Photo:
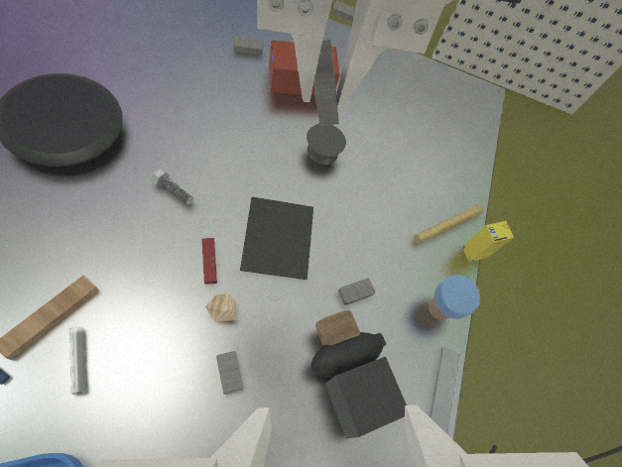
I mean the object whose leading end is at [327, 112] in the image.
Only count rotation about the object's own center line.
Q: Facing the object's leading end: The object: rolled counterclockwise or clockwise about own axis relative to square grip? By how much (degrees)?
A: counterclockwise, 18°
